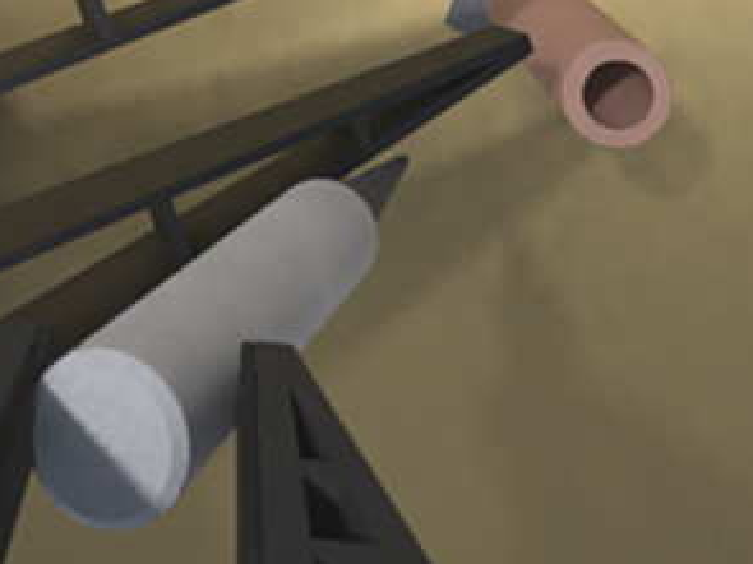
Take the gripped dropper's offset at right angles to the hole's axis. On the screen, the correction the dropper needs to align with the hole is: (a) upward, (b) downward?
(a) upward

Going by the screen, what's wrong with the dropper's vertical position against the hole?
It's low

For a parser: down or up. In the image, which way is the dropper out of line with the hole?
down

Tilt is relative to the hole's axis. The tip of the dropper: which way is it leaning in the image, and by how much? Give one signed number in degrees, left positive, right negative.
-15°

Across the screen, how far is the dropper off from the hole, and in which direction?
36 mm to the left

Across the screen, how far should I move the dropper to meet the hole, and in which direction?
36 mm to the right

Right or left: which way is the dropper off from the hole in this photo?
It's off to the left.

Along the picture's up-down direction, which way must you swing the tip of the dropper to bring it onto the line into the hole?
Upward

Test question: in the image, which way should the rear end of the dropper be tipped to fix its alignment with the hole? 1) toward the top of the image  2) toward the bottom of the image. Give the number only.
2

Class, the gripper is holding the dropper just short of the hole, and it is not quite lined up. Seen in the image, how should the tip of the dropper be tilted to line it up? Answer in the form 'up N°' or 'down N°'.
up 7°
